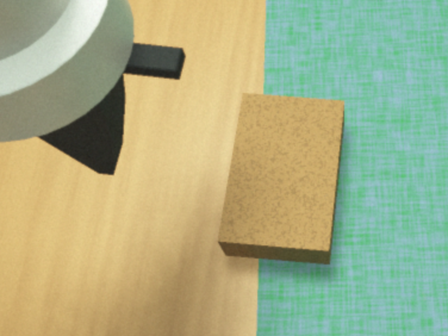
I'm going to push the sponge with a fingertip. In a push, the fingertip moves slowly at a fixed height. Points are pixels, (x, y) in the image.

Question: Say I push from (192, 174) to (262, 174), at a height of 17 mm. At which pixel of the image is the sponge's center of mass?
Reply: (285, 177)

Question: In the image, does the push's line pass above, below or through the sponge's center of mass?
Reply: Through it

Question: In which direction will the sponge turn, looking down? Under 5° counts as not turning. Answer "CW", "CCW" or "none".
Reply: none
